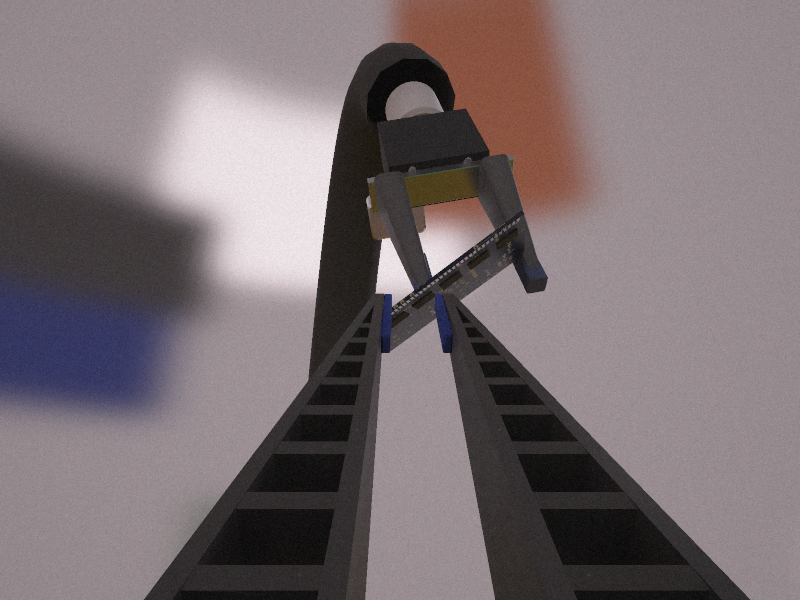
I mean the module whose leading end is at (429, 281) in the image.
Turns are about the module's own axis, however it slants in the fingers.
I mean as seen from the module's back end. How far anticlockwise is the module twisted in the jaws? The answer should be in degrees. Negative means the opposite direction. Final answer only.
-24
